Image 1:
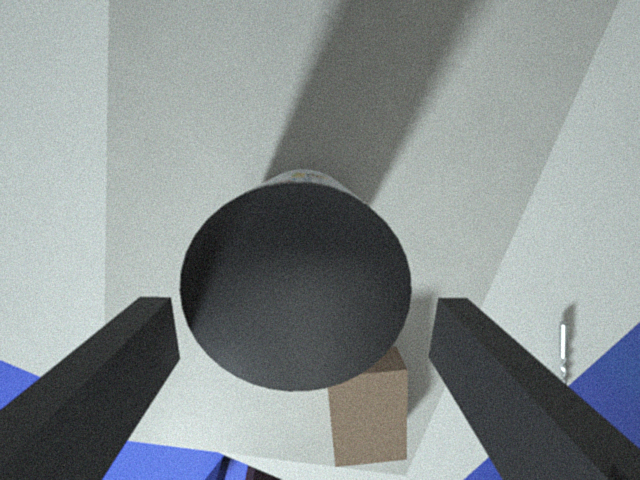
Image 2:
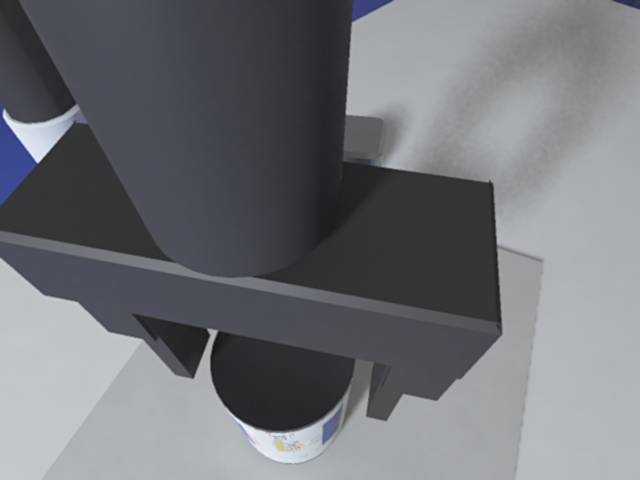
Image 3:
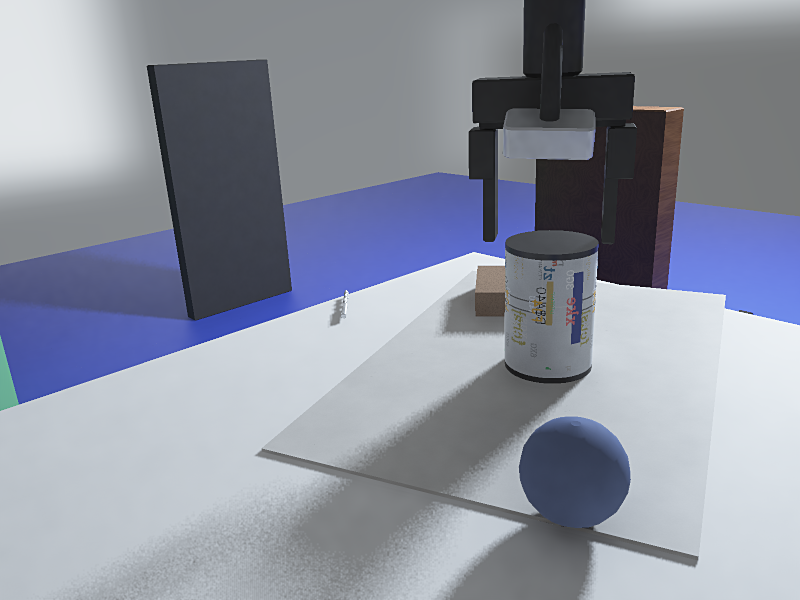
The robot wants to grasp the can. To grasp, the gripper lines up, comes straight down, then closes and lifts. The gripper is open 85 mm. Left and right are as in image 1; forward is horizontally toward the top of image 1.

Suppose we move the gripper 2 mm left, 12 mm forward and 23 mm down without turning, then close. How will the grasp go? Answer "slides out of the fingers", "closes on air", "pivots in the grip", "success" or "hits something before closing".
success

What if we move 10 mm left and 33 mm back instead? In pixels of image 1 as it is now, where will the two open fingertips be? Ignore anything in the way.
[165, 405] and [395, 402]

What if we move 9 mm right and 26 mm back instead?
[215, 387] and [446, 384]

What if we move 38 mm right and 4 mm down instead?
[294, 317] and [529, 316]

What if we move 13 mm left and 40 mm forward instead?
[112, 206] and [404, 211]

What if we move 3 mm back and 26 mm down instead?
[208, 294] and [404, 295]

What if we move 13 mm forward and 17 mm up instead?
[139, 321] and [464, 320]

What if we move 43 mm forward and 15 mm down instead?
[179, 188] and [426, 192]

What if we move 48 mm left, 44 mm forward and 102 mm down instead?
[164, 173] and [298, 176]
